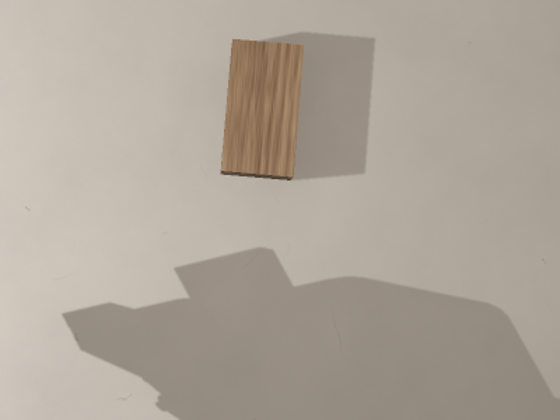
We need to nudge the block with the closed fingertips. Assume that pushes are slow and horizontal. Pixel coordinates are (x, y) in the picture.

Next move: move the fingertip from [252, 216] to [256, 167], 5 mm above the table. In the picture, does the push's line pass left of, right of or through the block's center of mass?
Through it

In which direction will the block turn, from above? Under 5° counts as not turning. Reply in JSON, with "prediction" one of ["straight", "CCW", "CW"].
{"prediction": "straight"}
